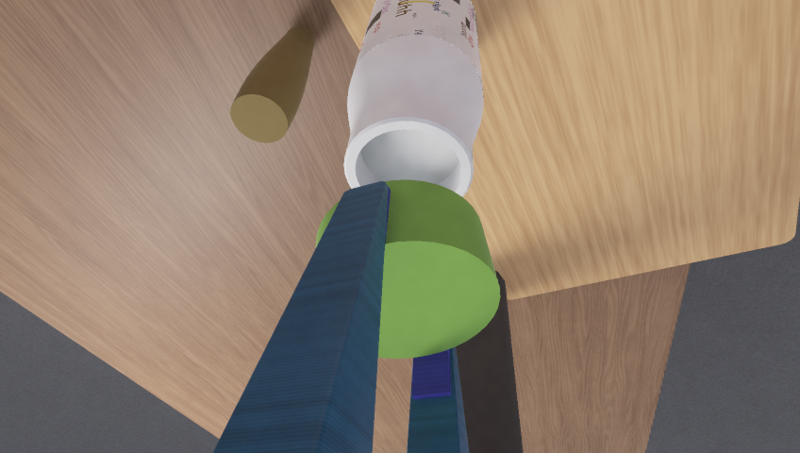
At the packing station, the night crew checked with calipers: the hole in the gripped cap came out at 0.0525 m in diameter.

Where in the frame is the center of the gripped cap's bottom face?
x=400, y=245
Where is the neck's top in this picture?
x=408, y=173
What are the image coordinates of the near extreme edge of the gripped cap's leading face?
x=406, y=179
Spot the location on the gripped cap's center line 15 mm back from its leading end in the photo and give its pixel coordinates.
x=403, y=279
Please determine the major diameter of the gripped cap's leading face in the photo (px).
167
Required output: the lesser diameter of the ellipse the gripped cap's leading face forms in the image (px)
117
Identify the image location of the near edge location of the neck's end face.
x=413, y=121
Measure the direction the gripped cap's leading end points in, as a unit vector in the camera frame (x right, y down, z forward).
[-0.07, -0.67, 0.74]
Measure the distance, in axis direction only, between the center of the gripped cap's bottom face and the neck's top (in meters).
0.0376
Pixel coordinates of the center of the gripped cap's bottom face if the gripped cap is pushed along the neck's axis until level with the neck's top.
x=407, y=173
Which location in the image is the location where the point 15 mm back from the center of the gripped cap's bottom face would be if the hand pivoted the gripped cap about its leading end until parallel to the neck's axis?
x=396, y=280
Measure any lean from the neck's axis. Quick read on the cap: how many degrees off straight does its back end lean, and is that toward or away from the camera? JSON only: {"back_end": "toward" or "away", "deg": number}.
{"back_end": "toward", "deg": 3.8}
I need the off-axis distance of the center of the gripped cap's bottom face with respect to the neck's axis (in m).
0.0002
